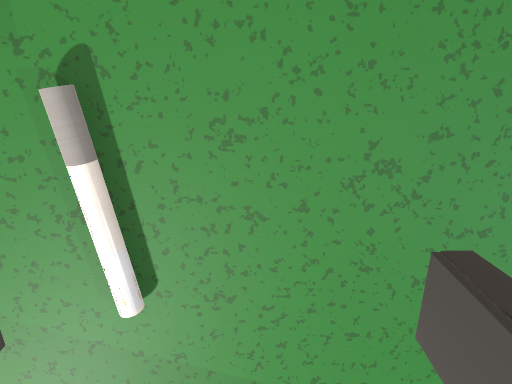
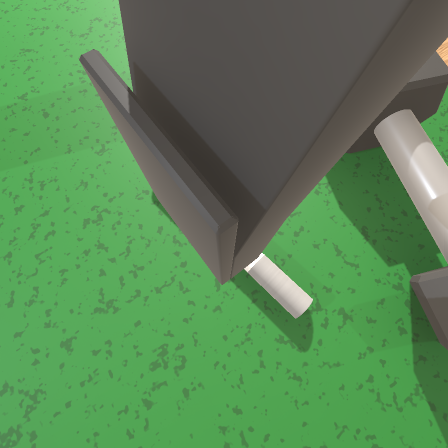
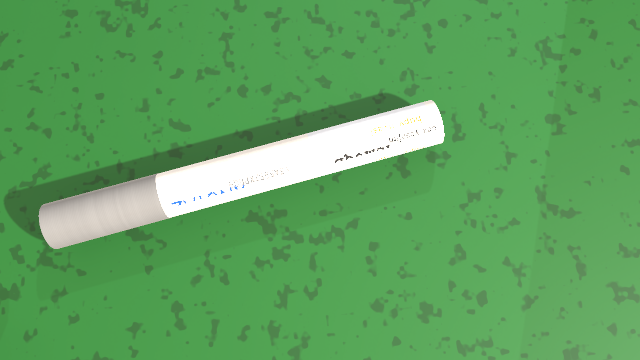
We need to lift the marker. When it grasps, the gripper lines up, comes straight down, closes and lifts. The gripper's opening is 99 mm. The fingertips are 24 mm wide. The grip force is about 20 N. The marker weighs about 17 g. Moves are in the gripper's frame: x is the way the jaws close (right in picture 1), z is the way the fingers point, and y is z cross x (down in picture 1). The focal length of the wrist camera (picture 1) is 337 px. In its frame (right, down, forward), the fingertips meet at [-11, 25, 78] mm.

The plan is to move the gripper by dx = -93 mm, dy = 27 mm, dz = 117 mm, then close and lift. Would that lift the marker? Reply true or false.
true
